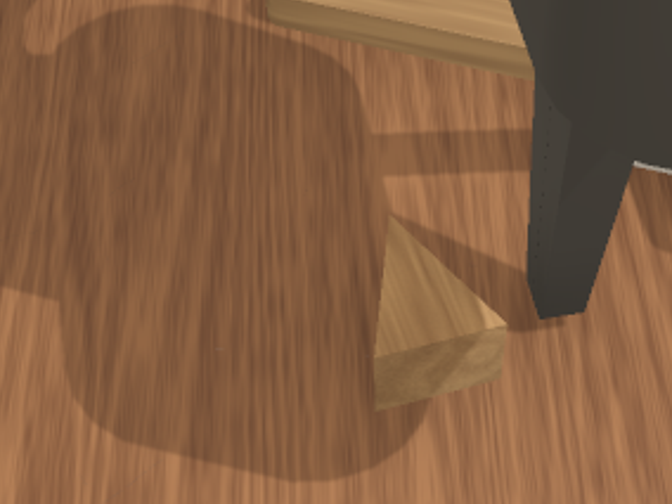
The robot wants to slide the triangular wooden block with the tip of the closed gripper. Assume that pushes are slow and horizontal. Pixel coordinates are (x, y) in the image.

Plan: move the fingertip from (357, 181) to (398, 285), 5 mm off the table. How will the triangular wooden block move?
It slides along with almost no turn.
